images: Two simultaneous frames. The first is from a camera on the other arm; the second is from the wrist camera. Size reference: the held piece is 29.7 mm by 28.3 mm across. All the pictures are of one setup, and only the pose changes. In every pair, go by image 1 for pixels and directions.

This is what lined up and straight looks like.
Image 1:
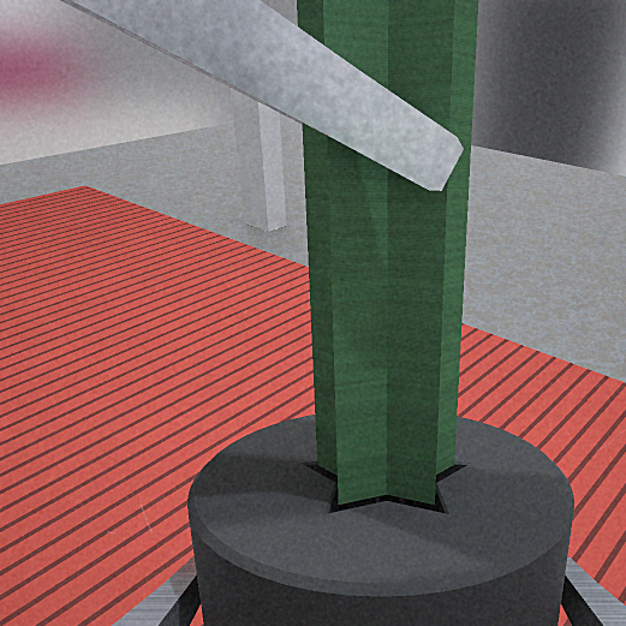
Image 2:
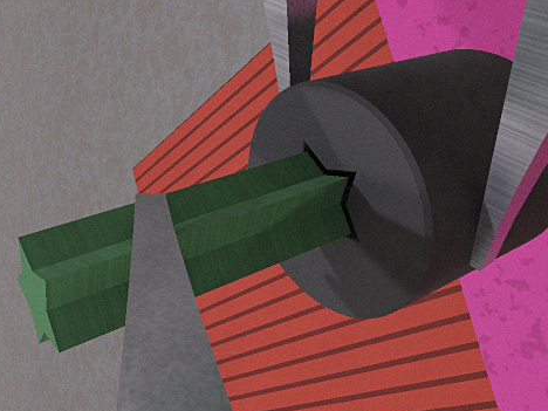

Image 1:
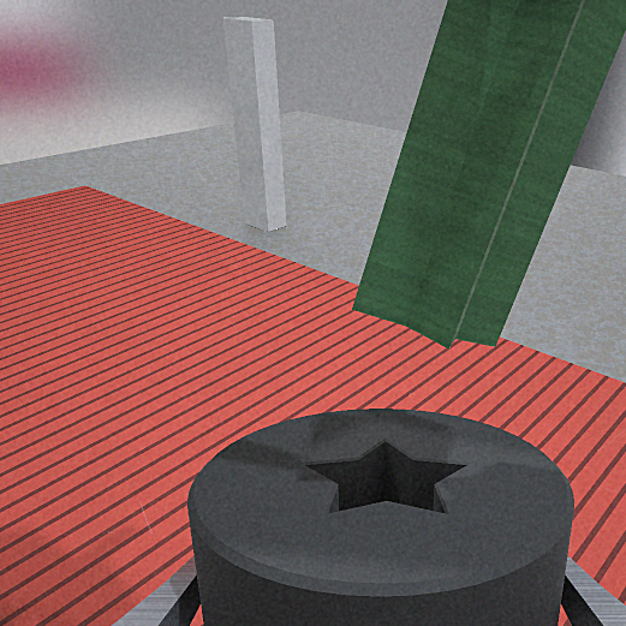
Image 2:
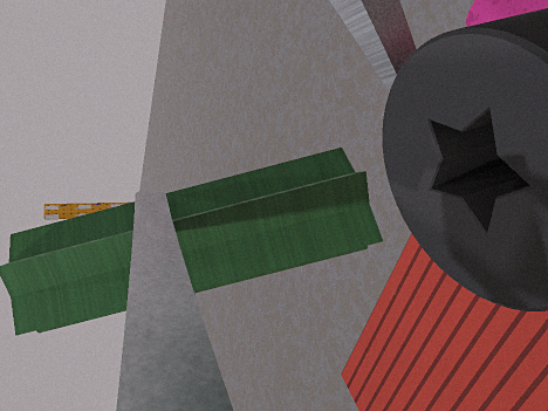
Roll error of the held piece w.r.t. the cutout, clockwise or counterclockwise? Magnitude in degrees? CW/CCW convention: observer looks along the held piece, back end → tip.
Clockwise, 19°
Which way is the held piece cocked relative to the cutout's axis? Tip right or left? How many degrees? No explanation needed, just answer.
Left, 18°
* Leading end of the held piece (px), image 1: (418, 321)
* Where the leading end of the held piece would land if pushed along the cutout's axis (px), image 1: (414, 474)
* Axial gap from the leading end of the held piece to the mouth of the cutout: 32 mm

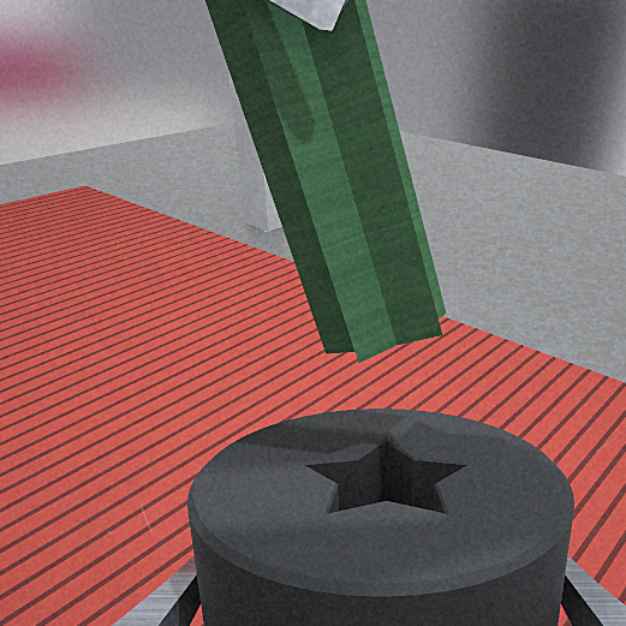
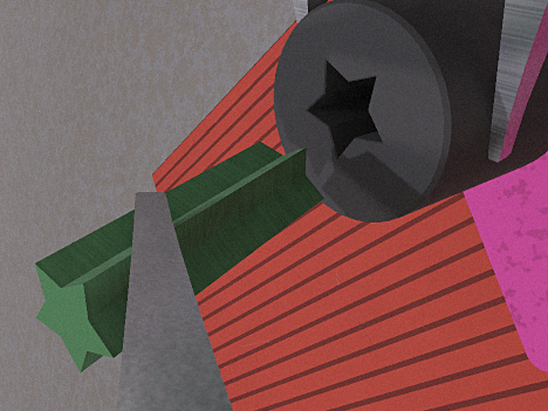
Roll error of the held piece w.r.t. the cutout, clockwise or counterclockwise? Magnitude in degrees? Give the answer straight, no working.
Counterclockwise, 10°
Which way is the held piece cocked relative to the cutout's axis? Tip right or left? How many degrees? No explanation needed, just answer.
Right, 17°
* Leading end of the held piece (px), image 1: (390, 337)
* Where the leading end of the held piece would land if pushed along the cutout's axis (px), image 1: (389, 436)
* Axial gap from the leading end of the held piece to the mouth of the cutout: 24 mm

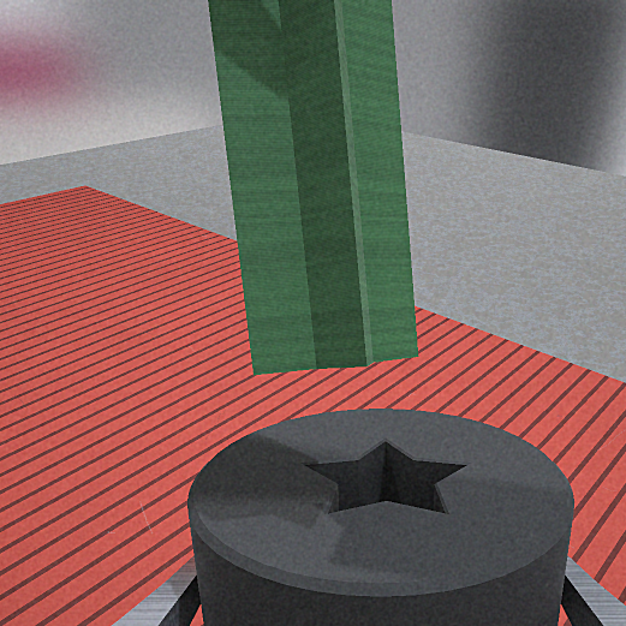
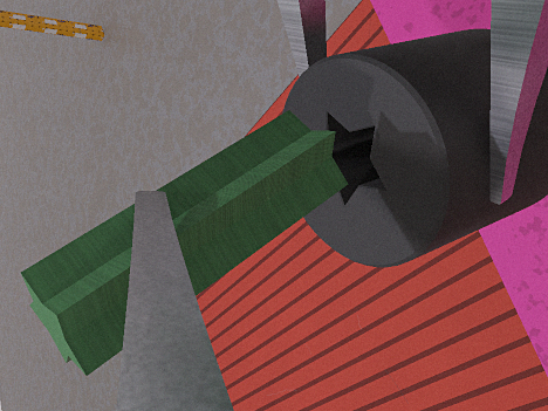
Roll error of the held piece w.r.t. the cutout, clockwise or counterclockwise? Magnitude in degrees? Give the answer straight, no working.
Clockwise, 10°
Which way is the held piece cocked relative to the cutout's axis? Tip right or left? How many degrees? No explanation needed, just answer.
Right, 4°
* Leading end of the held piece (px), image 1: (330, 365)
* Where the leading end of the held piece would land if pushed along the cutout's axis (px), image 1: (335, 503)
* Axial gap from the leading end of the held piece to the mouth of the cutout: 27 mm

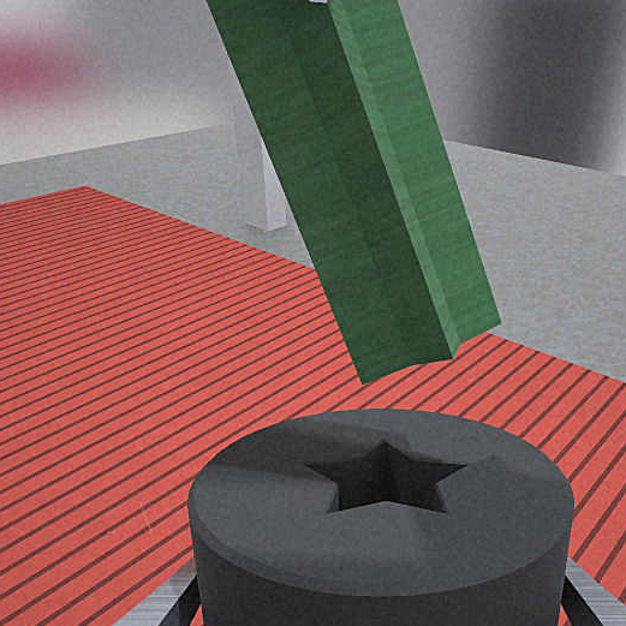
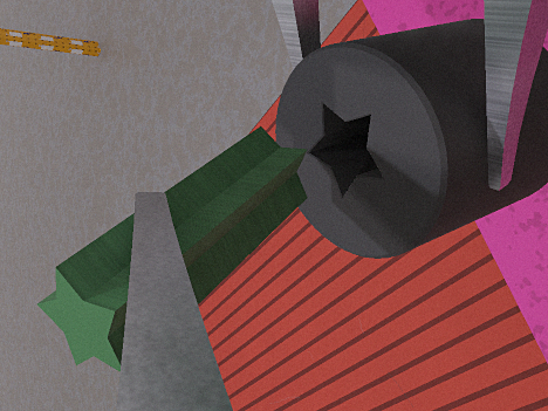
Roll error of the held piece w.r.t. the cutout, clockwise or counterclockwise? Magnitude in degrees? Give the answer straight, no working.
Clockwise, 20°
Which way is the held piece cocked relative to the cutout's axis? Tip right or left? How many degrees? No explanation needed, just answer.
Right, 21°
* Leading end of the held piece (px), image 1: (425, 351)
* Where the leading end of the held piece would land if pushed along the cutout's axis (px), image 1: (422, 470)
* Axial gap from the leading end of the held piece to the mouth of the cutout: 26 mm

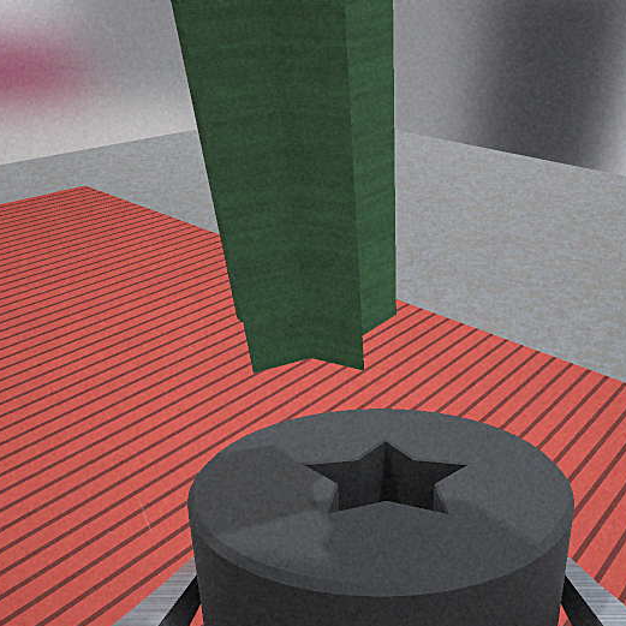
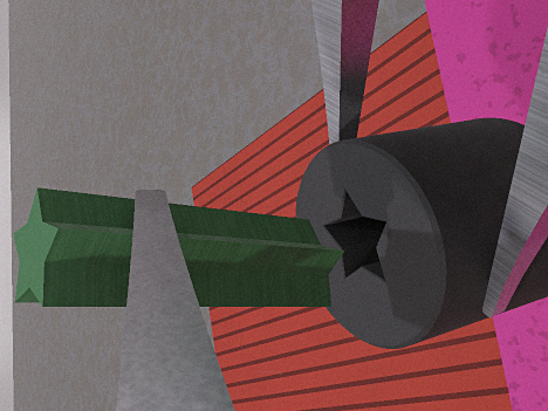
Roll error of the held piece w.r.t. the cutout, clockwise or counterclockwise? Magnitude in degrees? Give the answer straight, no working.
0°
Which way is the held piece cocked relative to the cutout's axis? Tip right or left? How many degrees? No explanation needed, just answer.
Right, 2°
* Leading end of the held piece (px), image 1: (314, 330)
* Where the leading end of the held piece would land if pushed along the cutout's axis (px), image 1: (321, 488)
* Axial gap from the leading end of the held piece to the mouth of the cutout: 32 mm
